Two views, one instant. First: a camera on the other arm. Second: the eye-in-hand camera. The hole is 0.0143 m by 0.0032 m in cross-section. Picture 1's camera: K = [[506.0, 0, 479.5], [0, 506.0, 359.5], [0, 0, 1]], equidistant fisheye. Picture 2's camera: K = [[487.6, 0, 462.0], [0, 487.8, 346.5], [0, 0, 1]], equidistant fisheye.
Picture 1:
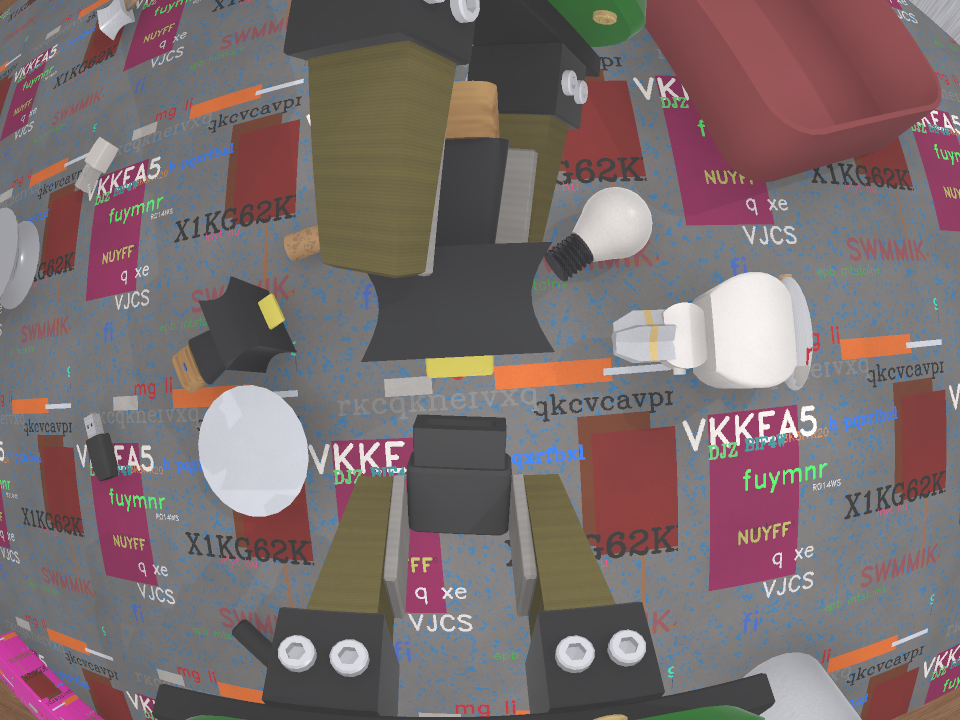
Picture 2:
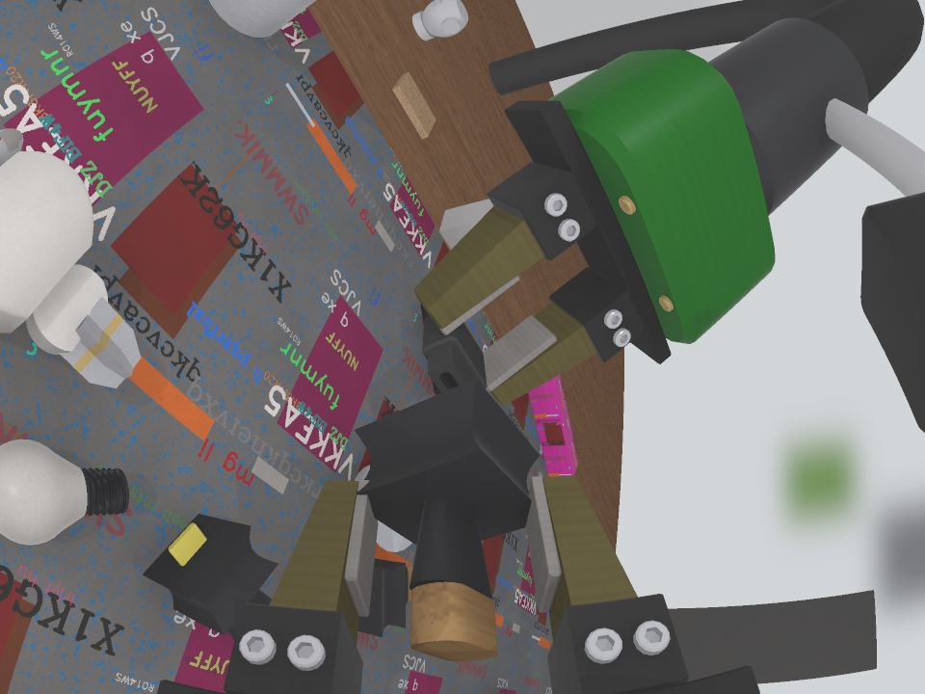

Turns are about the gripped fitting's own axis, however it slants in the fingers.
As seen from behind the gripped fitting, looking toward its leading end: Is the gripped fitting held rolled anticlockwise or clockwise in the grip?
anticlockwise
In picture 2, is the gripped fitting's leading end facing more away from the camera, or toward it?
away
